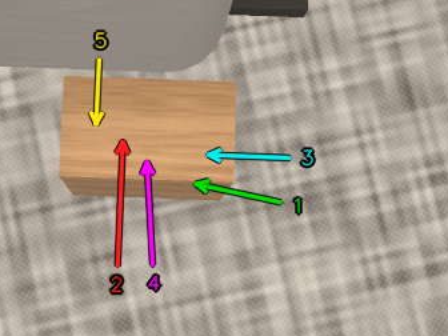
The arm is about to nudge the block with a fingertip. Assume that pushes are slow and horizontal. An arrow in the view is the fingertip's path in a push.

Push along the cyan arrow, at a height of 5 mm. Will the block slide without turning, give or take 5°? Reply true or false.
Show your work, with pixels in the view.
The push goes from (289, 157) to (208, 154).
In the view, it goes mostly left.
The center of mass is at (148, 143). Projected to the push's height, it's at (148, 152).
The push's line passes through the center of mass.
Pushing left, through the center of mass, slides it with almost no turn.
Answer: true
